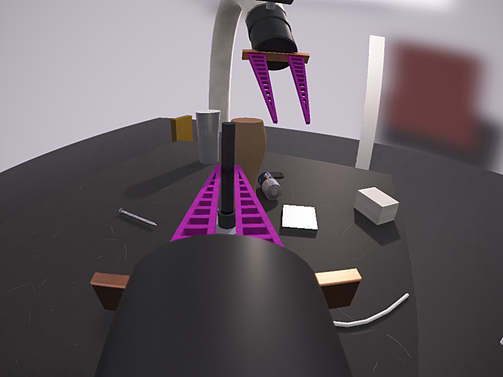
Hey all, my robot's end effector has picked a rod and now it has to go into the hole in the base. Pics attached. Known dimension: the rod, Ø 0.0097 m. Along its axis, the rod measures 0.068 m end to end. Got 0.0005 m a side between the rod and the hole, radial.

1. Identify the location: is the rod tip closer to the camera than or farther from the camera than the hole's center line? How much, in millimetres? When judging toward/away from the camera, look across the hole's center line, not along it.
5.0 mm closer
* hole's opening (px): [226, 211]
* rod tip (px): [227, 208]
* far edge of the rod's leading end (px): [227, 205]
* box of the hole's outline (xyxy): [220, 207, 233, 214]
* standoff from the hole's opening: 5.0 mm
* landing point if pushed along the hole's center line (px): [227, 214]
